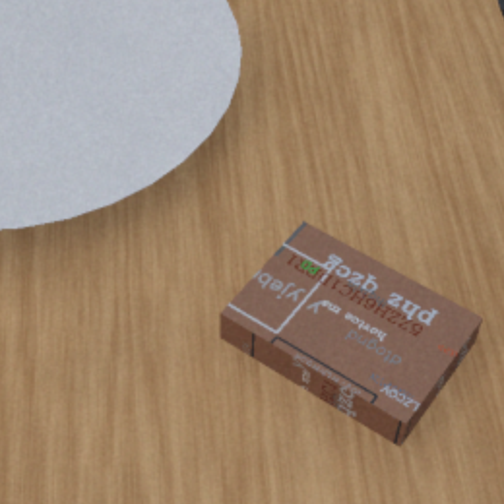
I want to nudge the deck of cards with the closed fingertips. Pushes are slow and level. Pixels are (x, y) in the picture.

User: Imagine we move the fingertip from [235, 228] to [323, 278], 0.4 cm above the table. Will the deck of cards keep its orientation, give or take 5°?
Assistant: No.
